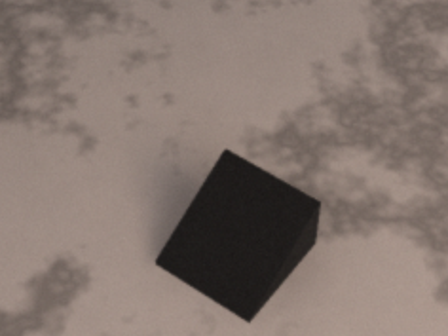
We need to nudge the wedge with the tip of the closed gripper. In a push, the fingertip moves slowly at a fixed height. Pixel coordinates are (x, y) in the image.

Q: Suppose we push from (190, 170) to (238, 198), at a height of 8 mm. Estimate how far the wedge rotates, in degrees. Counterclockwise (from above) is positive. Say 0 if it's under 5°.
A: -9
